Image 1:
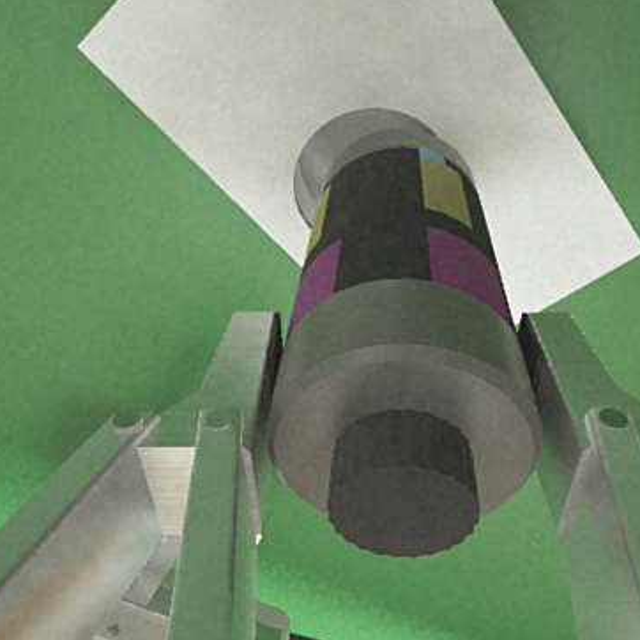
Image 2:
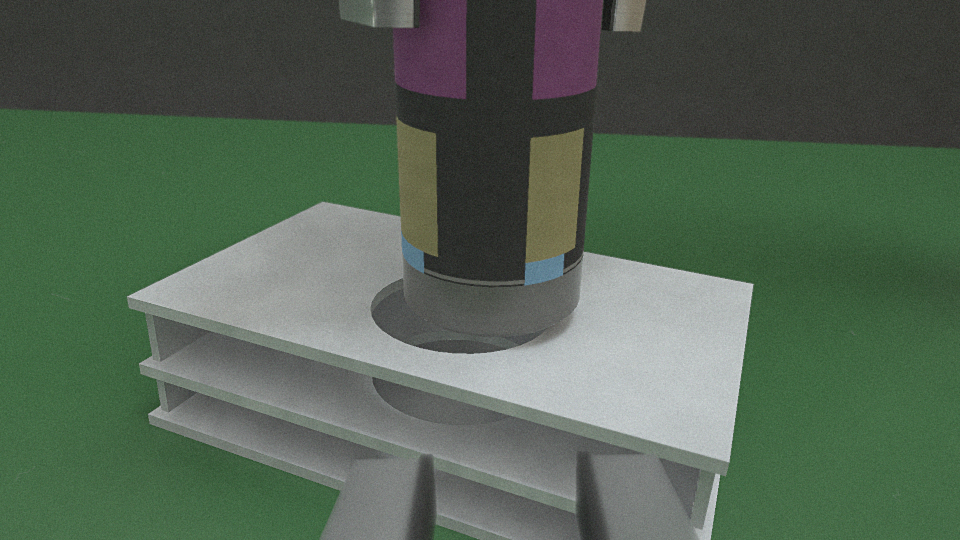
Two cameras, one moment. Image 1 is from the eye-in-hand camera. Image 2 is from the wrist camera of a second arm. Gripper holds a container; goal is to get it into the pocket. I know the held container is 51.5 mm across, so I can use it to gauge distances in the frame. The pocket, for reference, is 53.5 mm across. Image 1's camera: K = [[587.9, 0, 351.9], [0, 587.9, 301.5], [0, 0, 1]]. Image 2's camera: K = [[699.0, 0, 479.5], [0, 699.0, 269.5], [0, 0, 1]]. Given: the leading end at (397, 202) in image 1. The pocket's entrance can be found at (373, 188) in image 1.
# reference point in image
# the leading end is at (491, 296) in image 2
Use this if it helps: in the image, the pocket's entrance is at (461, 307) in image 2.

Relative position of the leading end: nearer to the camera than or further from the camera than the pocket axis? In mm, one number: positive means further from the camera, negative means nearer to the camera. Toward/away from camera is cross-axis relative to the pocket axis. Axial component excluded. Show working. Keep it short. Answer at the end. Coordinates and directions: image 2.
Image 2: leading end at (491, 296), pocket at (461, 307)
Image 1: leading end at (397, 202), pocket at (373, 188)
Let g be the gap along the axis, d the offset away from image 2's camera, and s the offset to the right in image 2
s ≈ 8.7 mm
In image 2 it looks 3.6 mm out along the axis: 0.89 g + 0.46 d - 0.01 s = 3.6
In image 1 it looks 4.9 mm out along the axis: 0.42 g - 0.77 d + 0.48 s = 4.9
Solving: g = 3.6 mm, d = 1.0 mm
Final answer: 1.0
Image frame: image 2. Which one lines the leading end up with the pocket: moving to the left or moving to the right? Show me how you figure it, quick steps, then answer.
Leading end at (491, 296), pocket at (461, 307)
Gap along the axis ≈ 3.6 mm
Pushed straight in, it lands at (491, 306)
Its miss has a component of 29.3 px to the right
Scale that way ≈ 3.37 px/mm
Offset = 29.3 / 3.37 = 8.7 mm
Final answer: Left
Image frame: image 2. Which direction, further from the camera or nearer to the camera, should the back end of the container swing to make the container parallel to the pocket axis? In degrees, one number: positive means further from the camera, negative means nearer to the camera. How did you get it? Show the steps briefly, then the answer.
If it were straight, the container would be seen about 64° from end-on
It's seen about 63° from end-on
Its back end leans 64 - 63 = 1° nearer to the camera, so its leading end points further from the camera
Final answer: 1
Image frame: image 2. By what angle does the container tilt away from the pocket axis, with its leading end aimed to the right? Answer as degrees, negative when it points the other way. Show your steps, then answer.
Leading end at (491, 296)
50 mm back along its center line: (495, 128)
If it were straight, that would be at (501, 127)
The difference has a component of 6.4 px to the left
At about 3.77 px/mm, that's 6.4 / 3.77 = 1.7 mm
Its back end leans asin(1.7 / 50) = 2° that way, so its leading end points to the right
Final answer: 2
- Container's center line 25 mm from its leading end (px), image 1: (398, 240)
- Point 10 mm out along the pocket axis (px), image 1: (373, 202)
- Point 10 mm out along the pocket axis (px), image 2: (462, 276)
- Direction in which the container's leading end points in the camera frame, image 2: [-0.01, 0.90, 0.43]
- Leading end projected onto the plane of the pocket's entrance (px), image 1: (397, 198)
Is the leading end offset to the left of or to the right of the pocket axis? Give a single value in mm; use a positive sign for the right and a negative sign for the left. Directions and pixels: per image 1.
7.7
